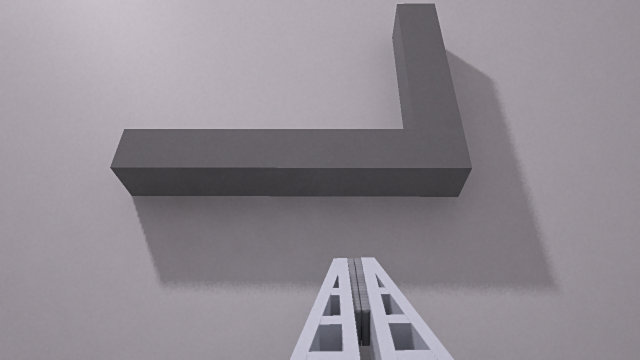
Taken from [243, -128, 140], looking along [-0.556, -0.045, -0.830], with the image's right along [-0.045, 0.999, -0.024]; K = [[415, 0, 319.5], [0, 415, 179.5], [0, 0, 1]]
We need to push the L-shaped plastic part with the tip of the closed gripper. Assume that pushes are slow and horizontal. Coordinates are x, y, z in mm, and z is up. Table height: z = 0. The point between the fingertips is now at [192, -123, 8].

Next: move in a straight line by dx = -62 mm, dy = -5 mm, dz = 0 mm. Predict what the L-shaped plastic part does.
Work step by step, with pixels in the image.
The push goes from [354, 273] to [342, 131].
In the image, it goes mostly up.
The center of mass is at [346, 126].
The push's line passes through the center of mass.
Pushing up, through the center of mass, slides it with almost no turn.
Answer: It slides along with almost no turn.

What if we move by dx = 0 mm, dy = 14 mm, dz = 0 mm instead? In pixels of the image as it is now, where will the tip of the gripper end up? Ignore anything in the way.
[395, 274]

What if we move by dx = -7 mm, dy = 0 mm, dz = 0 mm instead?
[353, 254]
